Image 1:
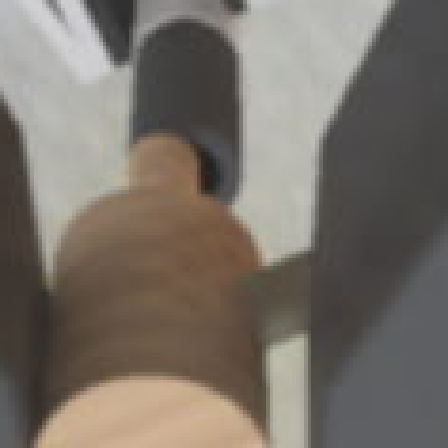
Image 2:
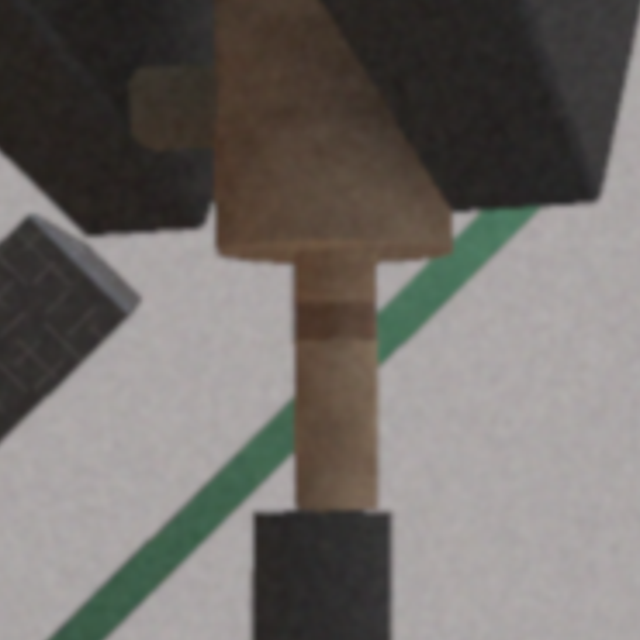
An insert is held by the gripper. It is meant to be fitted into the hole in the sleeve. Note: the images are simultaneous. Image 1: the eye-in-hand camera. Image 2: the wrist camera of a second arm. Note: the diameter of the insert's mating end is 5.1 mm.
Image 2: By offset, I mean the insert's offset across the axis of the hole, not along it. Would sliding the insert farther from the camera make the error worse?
No

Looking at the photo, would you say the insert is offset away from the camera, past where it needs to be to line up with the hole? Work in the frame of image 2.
No

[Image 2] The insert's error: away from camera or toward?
Toward the camera.

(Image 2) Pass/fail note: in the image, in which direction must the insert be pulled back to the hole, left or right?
Left

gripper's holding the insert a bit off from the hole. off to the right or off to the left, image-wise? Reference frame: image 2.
to the right

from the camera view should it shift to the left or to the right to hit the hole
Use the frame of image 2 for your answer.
to the left
